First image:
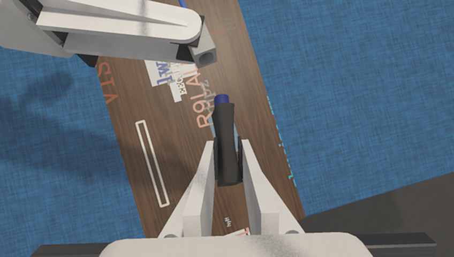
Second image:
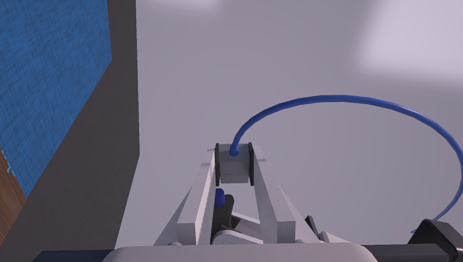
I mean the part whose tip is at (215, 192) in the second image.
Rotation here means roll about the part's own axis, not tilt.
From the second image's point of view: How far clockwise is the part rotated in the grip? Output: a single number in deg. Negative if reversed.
-12.5
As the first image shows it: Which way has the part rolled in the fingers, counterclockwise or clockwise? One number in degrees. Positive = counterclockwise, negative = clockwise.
-12.5
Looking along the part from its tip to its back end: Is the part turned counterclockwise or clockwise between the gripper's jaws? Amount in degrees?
counterclockwise, 12.5°
